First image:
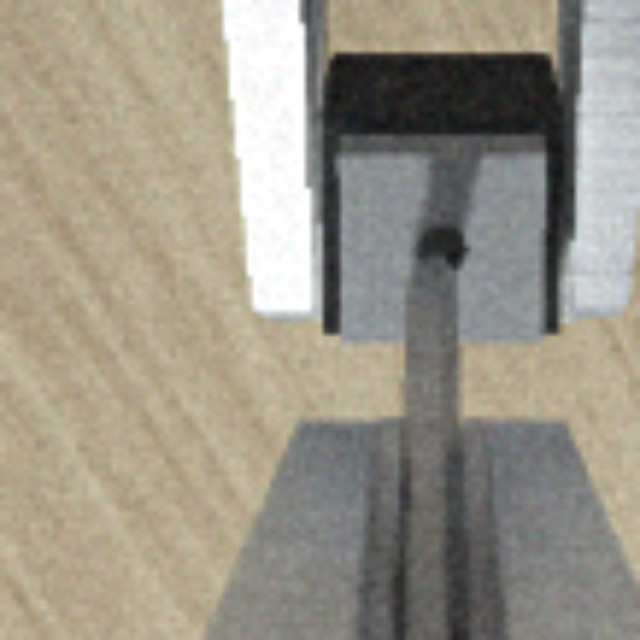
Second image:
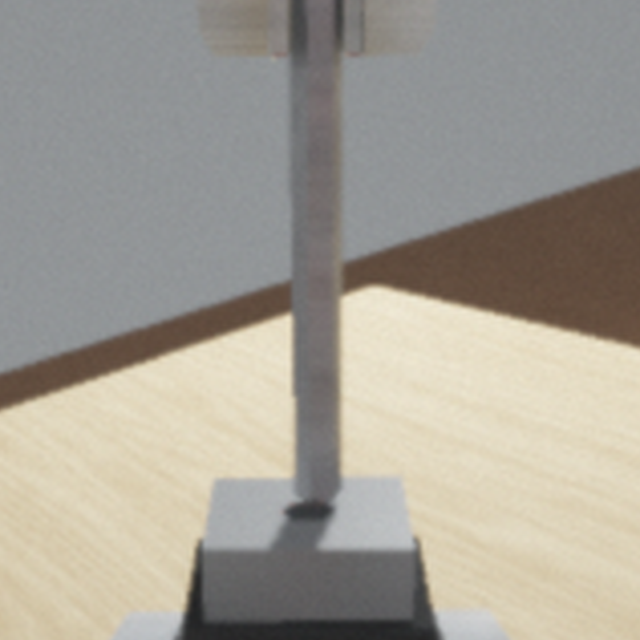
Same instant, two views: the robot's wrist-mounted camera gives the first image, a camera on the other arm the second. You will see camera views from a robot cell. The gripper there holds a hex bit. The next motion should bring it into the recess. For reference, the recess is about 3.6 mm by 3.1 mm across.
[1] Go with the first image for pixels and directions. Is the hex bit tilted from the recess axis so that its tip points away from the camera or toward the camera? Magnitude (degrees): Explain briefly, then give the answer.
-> Tip at [431, 276]
30 mm back along its center line: [431, 459]
If it were straight, that would be at [432, 463]
The difference has a component of 3.7 px toward the camera
At about 17.55 px/mm, that's 3.7 / 17.55 = 0.2 mm
Its back end leans asin(0.2 / 30) = 0° that way
Answer: 0 deg
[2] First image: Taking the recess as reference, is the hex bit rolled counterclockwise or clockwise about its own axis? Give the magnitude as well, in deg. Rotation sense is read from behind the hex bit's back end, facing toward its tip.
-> Can't tell exactly from this view: probably between 9 deg clockwise and 20 deg counterclockwise. A closer look or another angle would help.
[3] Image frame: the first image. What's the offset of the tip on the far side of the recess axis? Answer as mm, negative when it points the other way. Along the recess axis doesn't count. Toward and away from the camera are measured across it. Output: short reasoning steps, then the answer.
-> The first image: tip at [431, 276], recess at [442, 250]
The second image: tip at [317, 494], recess at [307, 510]
Let g be the gap along the axis, d the offset away from the first image's camera, and s the offset to the right in the first image
s ≈ -0.7 mm
In the first image it looks 1.7 mm out along the axis: 0.31 g + 0.95 d + 0.01 s = 1.7
In the second image it looks 1.1 mm out along the axis: 0.93 g + 0.37 d = 1.1
Solving: g = 0.5 mm, d = 1.6 mm
Answer: 1.6
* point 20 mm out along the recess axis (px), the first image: [444, 360]
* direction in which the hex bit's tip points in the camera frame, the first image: [0.01, -0.32, 0.95]
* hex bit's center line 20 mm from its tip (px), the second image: [316, 198]
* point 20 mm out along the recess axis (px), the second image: [305, 211]
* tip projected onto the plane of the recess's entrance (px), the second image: [317, 501]
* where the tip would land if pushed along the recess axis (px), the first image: [431, 273]
